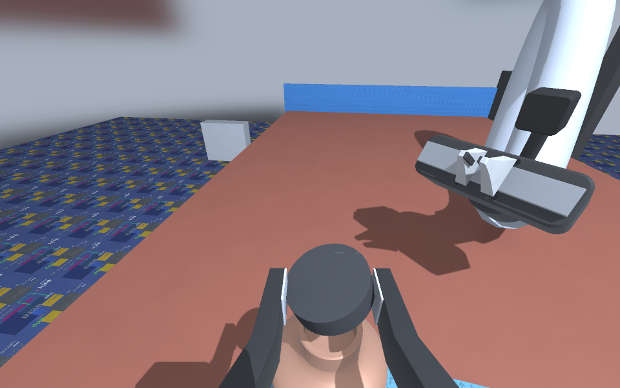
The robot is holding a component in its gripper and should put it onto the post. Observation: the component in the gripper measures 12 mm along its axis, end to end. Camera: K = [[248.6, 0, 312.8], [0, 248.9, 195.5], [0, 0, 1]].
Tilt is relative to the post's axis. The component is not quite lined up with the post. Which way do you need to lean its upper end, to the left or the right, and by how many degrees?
To the right, 17°
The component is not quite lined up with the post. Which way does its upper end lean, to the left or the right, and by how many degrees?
To the left, 17°
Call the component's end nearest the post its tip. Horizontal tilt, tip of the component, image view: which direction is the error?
Right
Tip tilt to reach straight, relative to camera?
9° toward the camera.
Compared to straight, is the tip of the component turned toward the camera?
No
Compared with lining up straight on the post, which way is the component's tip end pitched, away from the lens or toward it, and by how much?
Away from the lens, 9°
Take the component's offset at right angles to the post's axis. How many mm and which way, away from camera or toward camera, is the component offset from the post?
0.9 mm away from the camera.
